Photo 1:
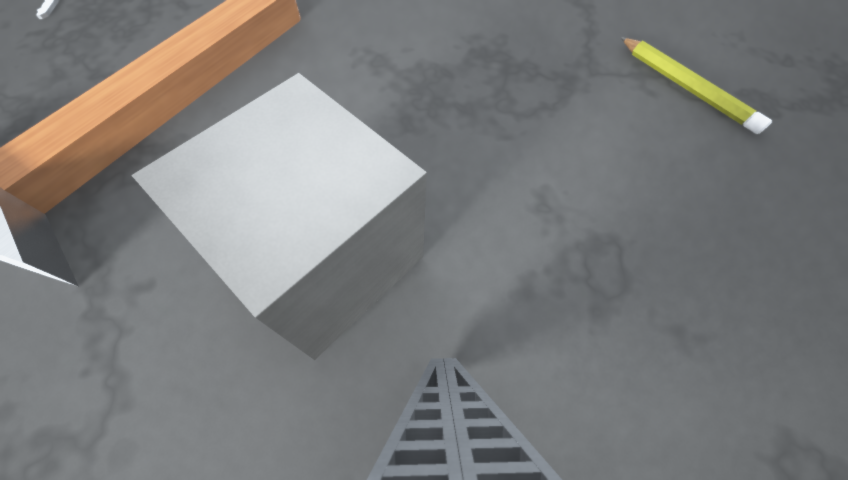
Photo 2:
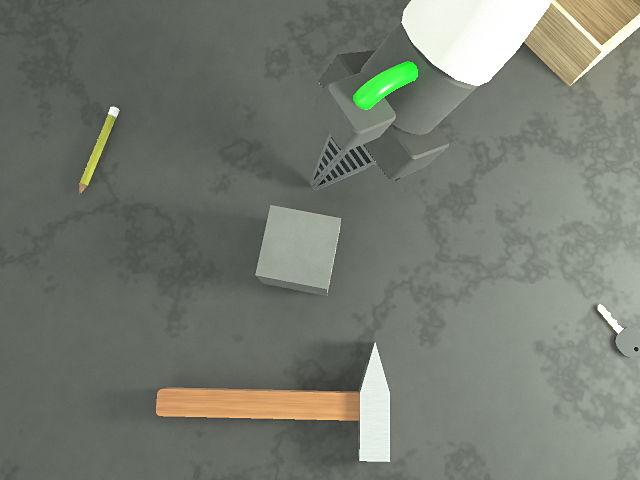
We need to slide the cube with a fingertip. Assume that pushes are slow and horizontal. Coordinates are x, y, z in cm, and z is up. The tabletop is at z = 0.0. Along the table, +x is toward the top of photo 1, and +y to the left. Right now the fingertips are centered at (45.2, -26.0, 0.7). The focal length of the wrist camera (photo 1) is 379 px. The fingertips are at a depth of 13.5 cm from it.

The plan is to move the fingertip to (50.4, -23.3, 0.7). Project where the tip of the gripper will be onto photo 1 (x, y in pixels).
(377, 241)

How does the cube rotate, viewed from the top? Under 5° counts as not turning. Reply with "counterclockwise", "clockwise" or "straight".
counterclockwise
